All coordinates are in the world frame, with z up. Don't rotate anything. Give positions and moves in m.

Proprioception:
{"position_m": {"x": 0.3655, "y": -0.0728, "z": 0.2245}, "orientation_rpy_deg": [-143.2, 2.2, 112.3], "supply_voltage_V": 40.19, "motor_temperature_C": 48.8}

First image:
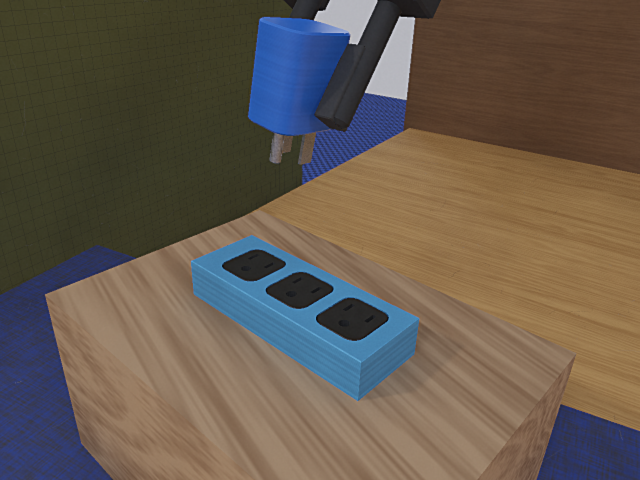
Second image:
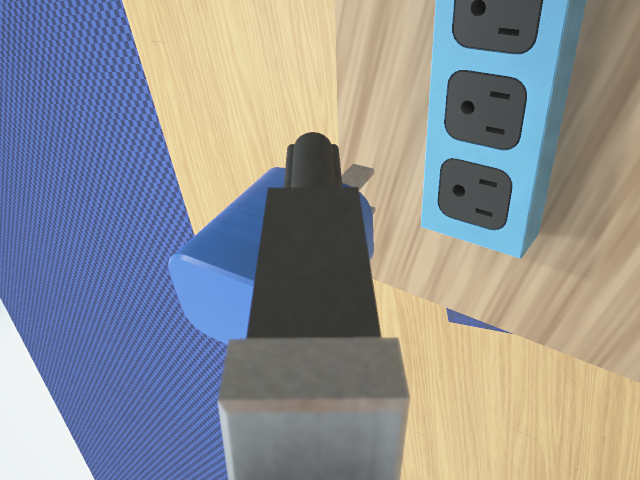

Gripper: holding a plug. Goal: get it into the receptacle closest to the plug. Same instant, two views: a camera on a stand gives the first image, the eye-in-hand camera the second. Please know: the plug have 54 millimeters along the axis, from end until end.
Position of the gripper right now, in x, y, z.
{"x": 0.3655, "y": -0.0728, "z": 0.2245}
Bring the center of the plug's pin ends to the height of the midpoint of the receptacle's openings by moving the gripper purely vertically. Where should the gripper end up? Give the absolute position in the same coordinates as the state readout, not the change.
{"x": 0.3655, "y": -0.0728, "z": 0.1548}
